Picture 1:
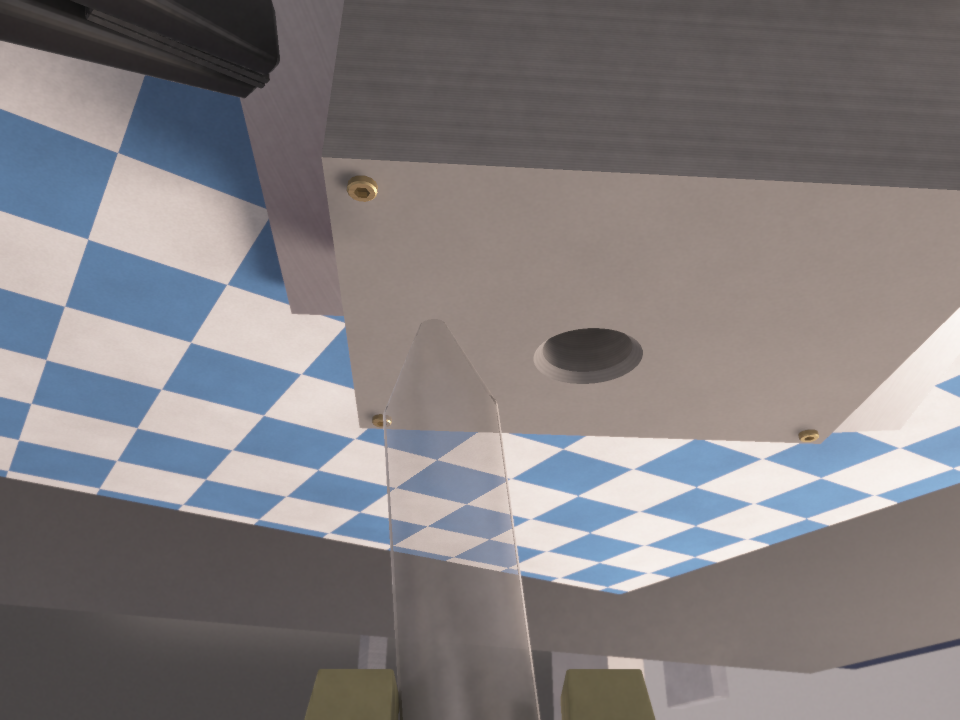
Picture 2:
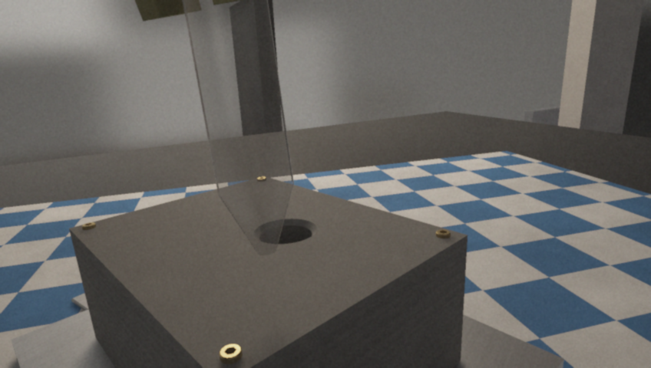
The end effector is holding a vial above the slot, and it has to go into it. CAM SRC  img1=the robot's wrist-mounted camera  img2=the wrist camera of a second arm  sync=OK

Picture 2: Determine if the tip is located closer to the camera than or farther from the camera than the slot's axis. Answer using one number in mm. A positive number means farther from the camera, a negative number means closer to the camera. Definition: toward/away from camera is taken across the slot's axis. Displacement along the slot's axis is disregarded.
-41.9

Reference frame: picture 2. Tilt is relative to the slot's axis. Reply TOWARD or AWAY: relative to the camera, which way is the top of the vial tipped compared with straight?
AWAY

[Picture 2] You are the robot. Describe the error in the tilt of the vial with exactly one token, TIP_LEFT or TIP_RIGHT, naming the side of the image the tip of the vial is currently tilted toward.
TIP_RIGHT

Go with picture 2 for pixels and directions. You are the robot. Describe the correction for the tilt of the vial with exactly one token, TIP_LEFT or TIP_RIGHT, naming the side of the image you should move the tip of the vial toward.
TIP_LEFT
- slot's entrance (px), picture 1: (587, 357)
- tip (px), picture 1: (432, 326)
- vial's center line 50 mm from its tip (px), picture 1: (463, 650)
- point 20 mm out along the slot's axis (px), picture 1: (594, 448)
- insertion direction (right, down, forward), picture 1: [0.01, -0.86, 0.51]
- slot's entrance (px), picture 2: (285, 230)
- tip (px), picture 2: (267, 251)
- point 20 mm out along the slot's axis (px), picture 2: (281, 174)
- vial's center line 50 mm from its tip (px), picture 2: (230, 32)
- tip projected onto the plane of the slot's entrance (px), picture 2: (271, 298)
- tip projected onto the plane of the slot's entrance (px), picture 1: (435, 263)
